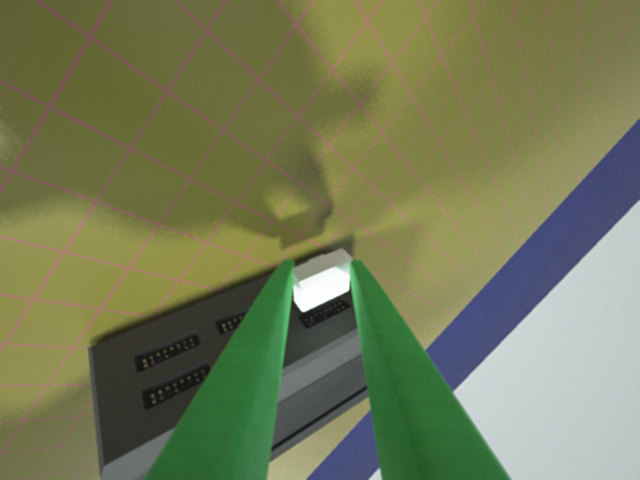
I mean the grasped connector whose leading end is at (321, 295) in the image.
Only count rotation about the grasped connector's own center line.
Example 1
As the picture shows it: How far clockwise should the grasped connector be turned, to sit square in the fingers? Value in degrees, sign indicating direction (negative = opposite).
32
